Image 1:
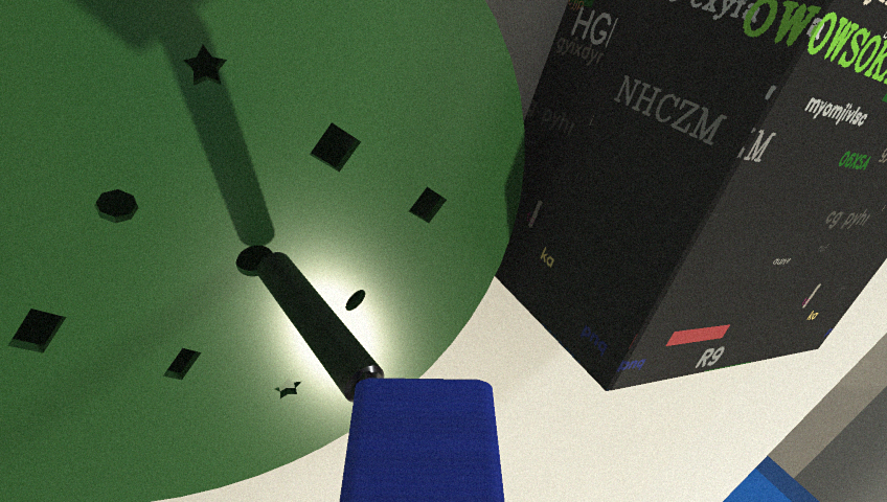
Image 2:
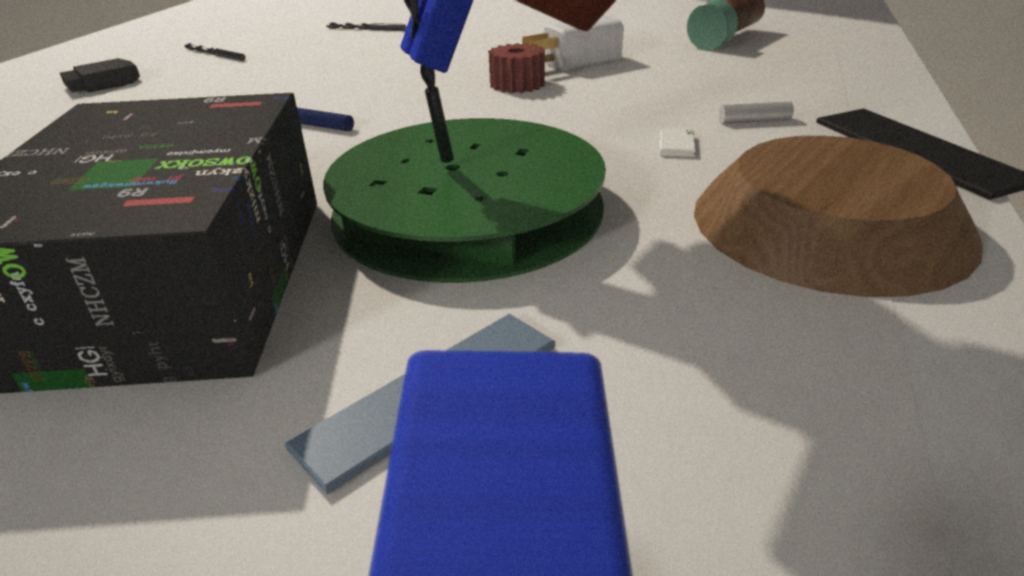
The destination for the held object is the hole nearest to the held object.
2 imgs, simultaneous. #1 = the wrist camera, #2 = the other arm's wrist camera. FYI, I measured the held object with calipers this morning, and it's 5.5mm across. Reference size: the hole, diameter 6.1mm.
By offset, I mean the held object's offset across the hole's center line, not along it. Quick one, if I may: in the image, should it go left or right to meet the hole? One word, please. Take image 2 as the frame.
right
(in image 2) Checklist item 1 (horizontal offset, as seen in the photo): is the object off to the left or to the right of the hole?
Left
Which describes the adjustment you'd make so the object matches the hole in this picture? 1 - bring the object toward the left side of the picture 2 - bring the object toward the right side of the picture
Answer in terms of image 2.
2
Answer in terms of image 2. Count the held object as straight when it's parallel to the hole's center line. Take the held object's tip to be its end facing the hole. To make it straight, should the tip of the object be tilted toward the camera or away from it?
The tip should be tilted 4° toward the camera.
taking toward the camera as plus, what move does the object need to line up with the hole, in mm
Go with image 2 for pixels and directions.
-1.4 mm
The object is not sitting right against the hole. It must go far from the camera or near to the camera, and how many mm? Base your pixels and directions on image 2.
Far from the camera, by 1.4 mm.
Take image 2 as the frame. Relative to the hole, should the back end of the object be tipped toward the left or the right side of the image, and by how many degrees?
Toward the right side, 7 degrees
